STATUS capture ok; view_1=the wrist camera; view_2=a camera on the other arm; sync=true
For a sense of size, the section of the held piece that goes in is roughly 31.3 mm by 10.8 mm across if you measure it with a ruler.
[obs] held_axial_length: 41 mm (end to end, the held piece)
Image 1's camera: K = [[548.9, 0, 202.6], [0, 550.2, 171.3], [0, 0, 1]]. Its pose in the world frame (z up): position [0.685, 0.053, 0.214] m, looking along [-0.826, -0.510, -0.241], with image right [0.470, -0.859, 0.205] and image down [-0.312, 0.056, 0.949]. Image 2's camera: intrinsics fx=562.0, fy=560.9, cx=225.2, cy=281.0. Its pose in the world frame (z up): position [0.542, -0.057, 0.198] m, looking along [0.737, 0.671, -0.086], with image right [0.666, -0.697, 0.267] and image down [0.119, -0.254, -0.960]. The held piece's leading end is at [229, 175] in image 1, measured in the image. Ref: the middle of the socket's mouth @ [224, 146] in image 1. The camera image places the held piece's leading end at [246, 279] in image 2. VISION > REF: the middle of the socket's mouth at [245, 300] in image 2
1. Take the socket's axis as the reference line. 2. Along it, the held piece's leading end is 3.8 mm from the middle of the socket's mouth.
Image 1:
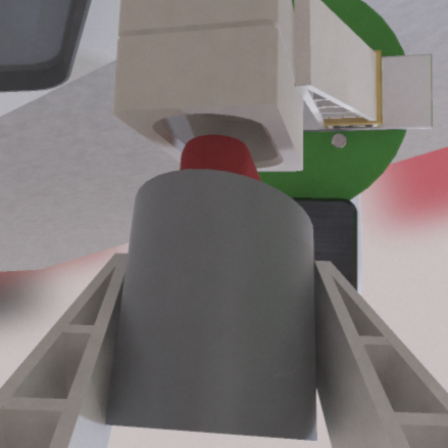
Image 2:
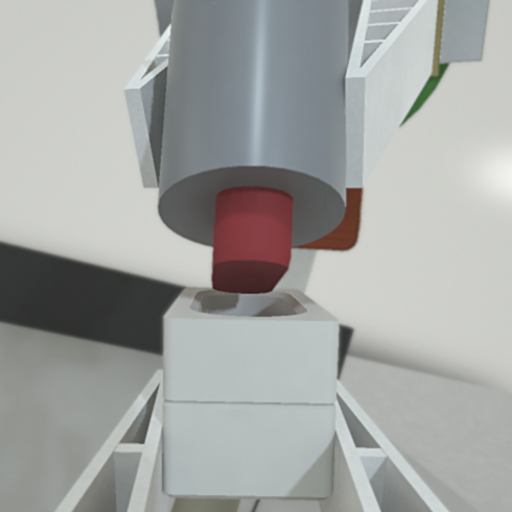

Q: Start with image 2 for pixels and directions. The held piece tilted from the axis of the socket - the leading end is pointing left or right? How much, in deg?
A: left, 1 degree
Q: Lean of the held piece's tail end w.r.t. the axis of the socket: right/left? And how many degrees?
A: right, 1 degree
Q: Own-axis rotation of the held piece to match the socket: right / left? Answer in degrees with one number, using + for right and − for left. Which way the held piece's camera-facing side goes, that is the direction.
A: -1
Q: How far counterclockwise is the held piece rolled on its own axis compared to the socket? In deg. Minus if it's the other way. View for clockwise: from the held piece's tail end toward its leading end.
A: 1
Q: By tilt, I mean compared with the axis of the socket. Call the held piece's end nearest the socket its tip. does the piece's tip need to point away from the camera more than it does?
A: yes
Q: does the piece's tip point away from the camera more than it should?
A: no
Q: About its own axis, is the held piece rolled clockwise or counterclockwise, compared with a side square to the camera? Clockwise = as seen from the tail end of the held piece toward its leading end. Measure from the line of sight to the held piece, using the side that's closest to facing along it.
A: counterclockwise
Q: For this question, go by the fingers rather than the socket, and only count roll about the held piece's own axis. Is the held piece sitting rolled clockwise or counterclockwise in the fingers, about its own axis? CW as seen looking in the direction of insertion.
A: counterclockwise
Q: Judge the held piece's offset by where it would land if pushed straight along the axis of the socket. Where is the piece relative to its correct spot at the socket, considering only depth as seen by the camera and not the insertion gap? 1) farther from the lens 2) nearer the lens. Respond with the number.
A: 2
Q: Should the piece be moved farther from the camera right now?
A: Yes
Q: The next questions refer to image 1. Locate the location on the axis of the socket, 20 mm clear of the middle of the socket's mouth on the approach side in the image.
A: [220, 268]
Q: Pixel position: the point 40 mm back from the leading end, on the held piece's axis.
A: [216, 425]
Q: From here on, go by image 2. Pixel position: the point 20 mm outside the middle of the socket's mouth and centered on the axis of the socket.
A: [248, 177]
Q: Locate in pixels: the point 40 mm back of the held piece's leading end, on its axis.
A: [256, 42]
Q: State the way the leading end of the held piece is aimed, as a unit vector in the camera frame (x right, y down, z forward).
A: [-0.05, 0.98, -0.17]
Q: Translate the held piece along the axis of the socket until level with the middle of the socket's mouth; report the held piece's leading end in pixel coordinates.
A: [245, 304]
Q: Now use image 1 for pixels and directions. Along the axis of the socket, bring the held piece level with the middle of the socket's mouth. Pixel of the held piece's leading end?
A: [230, 154]
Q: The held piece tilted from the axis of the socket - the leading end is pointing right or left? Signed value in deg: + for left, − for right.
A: -1
